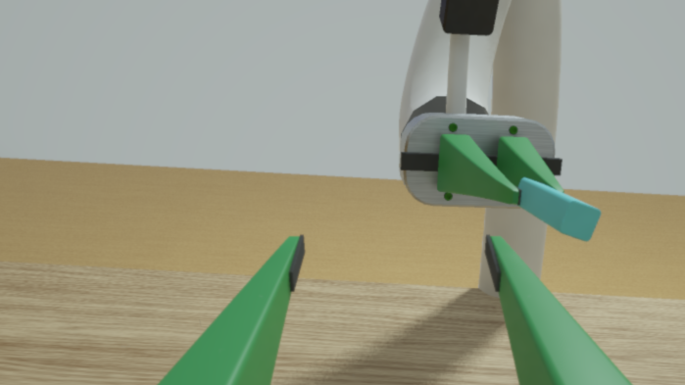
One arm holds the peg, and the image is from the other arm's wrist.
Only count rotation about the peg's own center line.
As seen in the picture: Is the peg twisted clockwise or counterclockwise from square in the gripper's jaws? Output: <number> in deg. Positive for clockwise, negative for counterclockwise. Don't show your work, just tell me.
+17
